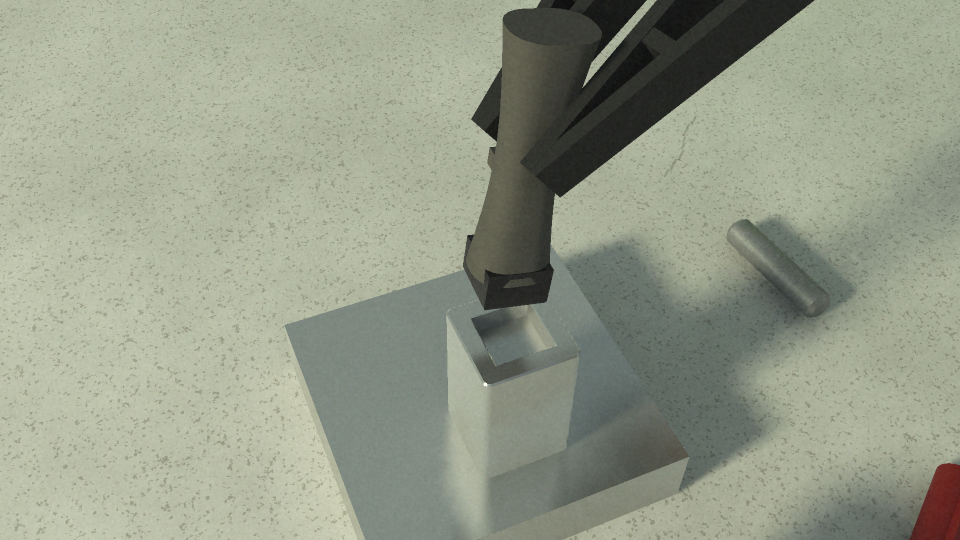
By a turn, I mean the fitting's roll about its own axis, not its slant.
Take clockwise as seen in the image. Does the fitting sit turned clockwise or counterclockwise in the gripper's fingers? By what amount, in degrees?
15 deg clockwise
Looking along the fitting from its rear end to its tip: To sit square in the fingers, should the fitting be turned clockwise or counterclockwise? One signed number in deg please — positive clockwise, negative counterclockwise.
-15
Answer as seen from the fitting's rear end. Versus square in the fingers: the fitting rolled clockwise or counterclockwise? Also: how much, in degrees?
15 deg clockwise
